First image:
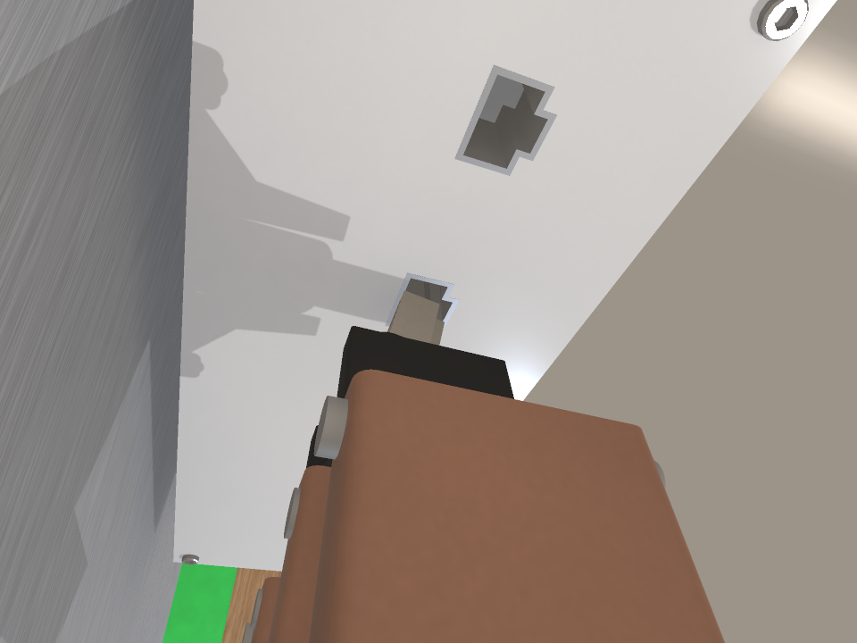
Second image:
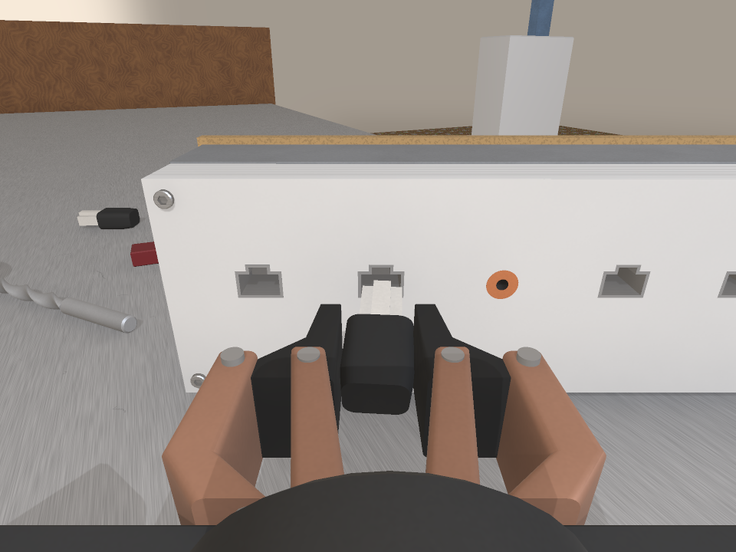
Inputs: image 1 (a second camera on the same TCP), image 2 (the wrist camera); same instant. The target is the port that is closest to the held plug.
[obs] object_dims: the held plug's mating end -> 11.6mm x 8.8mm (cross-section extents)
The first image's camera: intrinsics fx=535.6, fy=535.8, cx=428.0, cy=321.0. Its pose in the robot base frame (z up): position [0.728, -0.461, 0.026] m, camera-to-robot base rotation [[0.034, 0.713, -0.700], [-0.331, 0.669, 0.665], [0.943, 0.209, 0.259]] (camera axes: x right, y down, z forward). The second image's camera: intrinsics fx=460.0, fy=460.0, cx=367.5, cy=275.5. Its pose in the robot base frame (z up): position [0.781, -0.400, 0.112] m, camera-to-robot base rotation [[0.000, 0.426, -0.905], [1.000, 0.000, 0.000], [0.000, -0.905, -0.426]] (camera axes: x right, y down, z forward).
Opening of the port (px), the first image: [418, 305]
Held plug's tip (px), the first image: [411, 320]
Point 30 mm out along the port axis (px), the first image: [423, 447]
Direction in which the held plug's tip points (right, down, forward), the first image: [0.16, -0.60, 0.78]
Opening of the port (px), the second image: [380, 284]
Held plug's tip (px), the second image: [382, 294]
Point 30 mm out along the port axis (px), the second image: [384, 339]
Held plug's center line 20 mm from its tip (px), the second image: [379, 343]
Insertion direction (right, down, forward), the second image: [0.00, -0.43, 0.90]
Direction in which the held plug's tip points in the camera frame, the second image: [0.07, -0.62, 0.78]
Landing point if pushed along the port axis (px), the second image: [381, 288]
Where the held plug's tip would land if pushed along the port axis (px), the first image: [411, 305]

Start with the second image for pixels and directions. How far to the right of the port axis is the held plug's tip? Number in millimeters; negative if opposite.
0.3

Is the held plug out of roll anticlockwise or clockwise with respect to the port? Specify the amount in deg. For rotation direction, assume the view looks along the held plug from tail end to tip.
0.0 degrees

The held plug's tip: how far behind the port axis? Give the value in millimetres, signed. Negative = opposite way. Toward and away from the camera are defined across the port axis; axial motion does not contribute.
1.3

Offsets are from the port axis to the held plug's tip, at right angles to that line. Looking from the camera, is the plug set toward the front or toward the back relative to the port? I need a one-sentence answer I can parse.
It is set toward the back.

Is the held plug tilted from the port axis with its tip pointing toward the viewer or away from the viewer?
Toward

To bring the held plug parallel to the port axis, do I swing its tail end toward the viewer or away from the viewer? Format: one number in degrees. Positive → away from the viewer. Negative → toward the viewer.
-12.8

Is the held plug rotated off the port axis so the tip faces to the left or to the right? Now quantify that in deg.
Right, 4.7 degrees

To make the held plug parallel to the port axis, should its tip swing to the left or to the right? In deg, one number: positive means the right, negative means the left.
-4.7

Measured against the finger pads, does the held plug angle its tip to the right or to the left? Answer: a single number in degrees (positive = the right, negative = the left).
3.8

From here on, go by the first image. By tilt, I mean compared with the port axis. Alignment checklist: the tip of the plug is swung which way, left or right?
right

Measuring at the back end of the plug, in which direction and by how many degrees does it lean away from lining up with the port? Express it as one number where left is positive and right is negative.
+11.0°
